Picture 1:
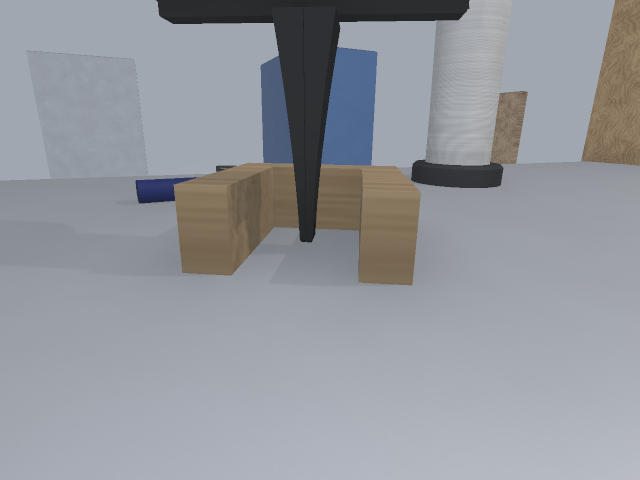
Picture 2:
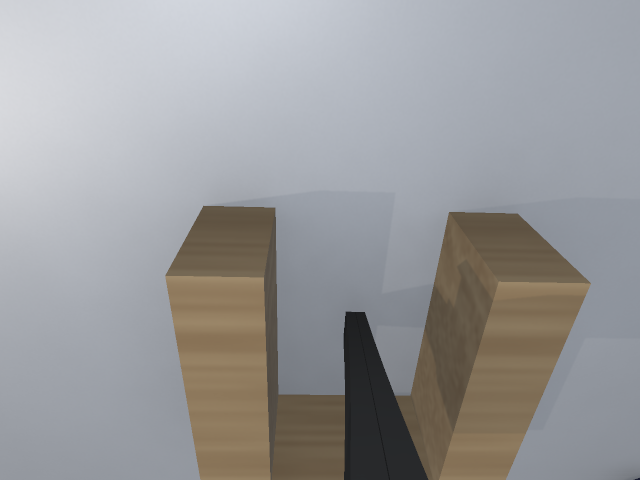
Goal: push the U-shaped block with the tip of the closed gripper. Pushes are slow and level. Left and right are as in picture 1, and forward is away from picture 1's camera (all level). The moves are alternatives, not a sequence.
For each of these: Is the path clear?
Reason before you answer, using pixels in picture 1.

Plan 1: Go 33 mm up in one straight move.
Path of the gripper's tip: [307, 239] to [308, 163]
Height above the table: 4 mm to 38 mm
Nothing is in the way.
Answer: Yes

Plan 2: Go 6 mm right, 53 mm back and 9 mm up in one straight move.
Path of the gripper's tip: [307, 239] to [321, 262]
Height above the table: 4 mm to 13 mm
Nothing is in the way.
Answer: Yes
